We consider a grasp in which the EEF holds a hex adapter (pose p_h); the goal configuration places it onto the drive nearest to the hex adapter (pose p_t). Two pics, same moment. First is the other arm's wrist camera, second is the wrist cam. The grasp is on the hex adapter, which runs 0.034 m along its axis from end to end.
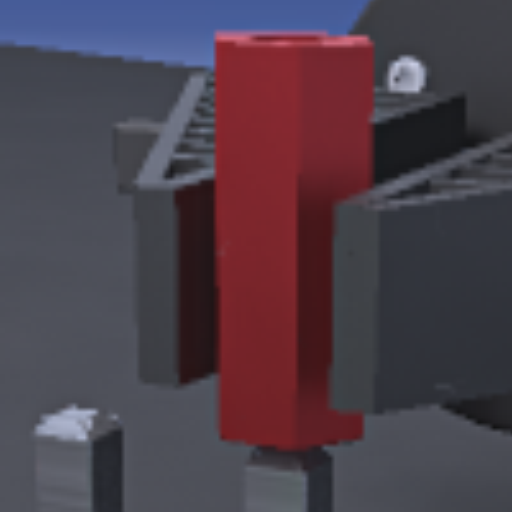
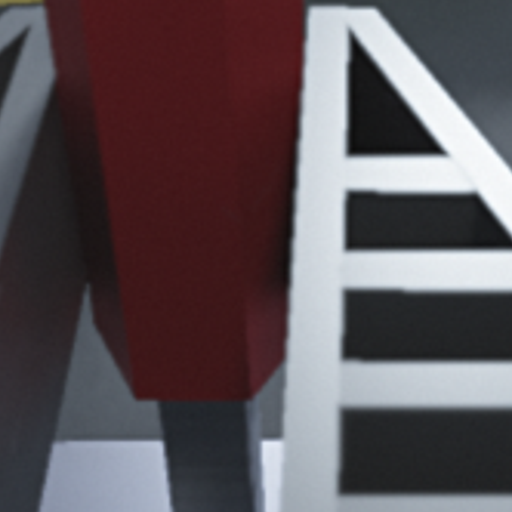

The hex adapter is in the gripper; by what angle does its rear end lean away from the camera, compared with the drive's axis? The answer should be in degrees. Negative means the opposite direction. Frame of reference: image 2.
0

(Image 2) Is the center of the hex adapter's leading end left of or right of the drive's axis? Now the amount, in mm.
0 mm
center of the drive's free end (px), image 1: [288, 444]
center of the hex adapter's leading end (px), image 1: [288, 429]
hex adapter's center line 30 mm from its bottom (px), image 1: [292, 83]
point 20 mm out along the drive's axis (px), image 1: [291, 221]
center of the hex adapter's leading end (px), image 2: [203, 327]
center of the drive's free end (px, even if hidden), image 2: [204, 343]
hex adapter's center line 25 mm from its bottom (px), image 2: [175, 33]
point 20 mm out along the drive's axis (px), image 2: [184, 119]
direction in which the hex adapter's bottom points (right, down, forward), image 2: [0.00, 0.82, 0.57]
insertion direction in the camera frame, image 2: [0.00, 0.82, 0.57]
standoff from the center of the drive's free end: 1 mm
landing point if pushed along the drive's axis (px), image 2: [204, 342]
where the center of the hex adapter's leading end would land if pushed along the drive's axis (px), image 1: [288, 445]
